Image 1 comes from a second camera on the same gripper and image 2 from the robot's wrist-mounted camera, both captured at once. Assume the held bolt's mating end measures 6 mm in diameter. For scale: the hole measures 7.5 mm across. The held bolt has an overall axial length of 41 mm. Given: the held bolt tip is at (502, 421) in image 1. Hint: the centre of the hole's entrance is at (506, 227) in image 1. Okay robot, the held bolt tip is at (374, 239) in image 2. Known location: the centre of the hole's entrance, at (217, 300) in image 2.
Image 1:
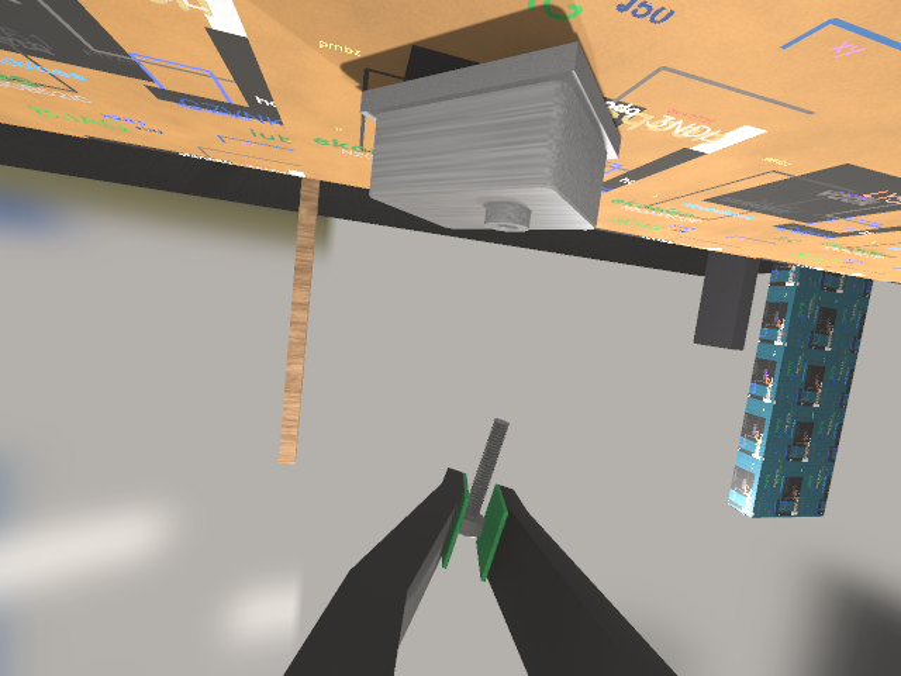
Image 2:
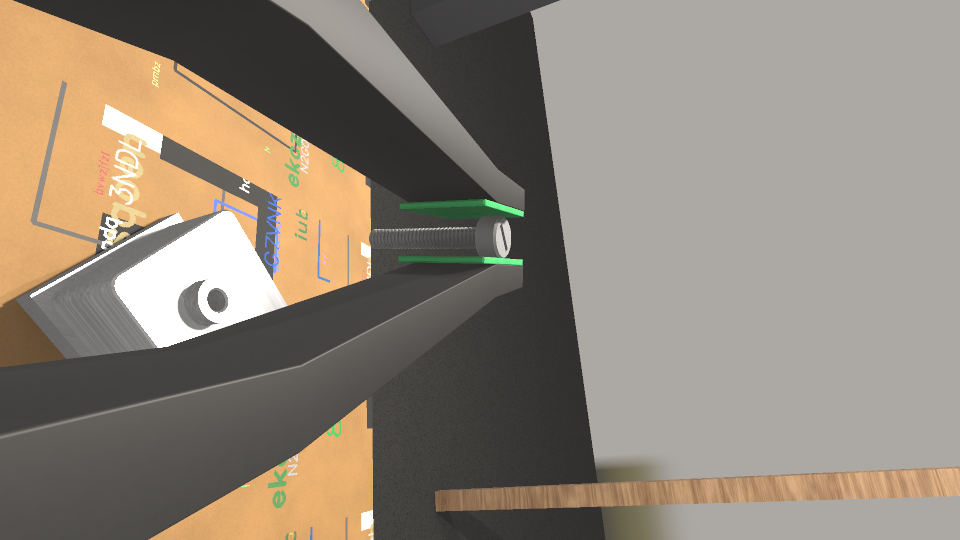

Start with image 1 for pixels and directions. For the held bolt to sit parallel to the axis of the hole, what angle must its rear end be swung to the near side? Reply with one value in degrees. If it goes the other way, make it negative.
-7

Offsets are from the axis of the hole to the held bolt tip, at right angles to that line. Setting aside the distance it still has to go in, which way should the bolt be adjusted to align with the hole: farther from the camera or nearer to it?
Farther

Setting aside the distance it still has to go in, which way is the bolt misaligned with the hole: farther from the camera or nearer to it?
Nearer

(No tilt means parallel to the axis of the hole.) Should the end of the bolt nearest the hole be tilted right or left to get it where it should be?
left

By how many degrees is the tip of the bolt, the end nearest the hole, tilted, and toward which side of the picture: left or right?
11° to the right

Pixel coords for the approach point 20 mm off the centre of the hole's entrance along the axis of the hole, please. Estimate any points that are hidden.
(499, 283)

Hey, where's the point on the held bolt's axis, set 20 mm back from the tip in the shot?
(484, 473)

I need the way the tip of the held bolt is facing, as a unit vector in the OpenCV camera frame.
[0.32, -0.95, 0.00]

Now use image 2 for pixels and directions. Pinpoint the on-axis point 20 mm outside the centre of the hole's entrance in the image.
(262, 290)

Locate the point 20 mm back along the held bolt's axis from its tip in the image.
(432, 238)

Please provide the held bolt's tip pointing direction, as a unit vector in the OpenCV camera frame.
[-0.90, -0.02, 0.43]

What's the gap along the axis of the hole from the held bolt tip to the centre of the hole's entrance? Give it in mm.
69.2 mm

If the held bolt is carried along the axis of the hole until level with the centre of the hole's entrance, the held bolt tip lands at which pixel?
(202, 281)

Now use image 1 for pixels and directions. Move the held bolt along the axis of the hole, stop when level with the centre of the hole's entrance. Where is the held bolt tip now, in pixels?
(528, 226)
